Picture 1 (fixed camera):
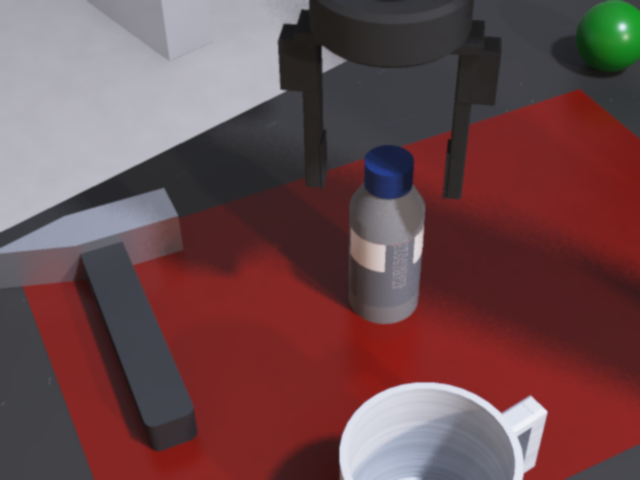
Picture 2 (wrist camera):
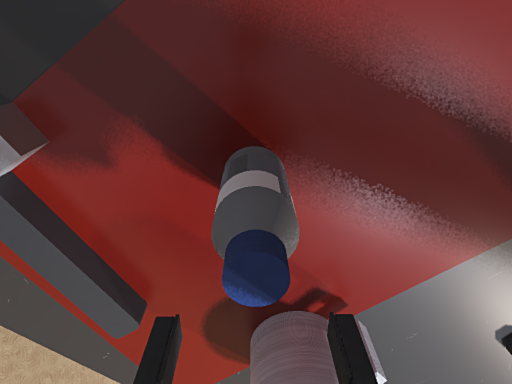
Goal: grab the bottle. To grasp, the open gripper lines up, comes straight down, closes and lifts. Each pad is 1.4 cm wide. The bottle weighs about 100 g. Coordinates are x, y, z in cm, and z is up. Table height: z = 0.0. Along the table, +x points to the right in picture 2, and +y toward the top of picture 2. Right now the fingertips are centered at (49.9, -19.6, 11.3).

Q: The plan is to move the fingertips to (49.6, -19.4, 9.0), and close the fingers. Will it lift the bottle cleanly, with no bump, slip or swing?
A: No
